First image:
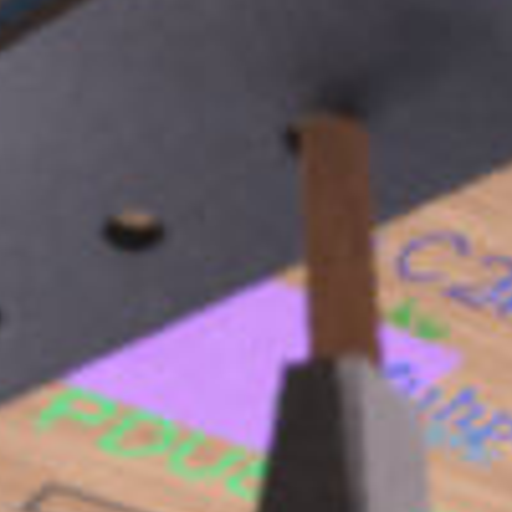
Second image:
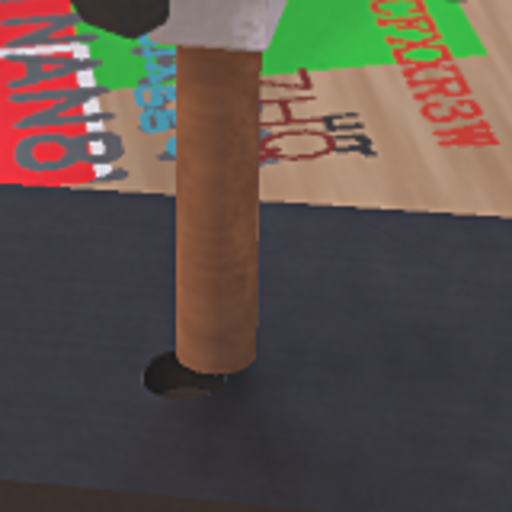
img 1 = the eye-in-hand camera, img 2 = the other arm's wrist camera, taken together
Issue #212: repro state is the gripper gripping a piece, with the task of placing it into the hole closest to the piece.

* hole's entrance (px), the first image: [316, 139]
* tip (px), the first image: [334, 139]
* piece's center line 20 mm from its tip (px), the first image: [342, 310]
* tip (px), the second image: [216, 352]
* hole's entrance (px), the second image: [184, 374]
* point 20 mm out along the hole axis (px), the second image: [174, 157]
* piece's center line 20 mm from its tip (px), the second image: [218, 128]
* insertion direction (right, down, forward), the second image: [0.05, 0.86, 0.51]
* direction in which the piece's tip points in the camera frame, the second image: [0.01, 0.88, 0.47]
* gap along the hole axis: 1.9 mm
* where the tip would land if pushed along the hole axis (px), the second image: [216, 372]
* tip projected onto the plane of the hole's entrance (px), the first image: [333, 125]

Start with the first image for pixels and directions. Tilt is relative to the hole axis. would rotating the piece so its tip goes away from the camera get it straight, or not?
no

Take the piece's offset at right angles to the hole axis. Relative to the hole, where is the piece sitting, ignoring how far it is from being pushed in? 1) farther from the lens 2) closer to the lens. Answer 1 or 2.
2

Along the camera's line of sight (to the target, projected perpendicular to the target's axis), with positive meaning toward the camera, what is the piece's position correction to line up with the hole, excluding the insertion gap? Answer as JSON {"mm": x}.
{"mm": -2.0}

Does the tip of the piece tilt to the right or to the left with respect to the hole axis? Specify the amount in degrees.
0°

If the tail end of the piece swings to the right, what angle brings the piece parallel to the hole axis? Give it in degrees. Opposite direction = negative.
0

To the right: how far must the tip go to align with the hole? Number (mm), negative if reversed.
-1.8

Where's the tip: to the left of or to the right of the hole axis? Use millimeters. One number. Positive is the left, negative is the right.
-1.8

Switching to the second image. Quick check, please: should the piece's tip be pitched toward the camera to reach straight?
No

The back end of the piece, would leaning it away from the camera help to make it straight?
No
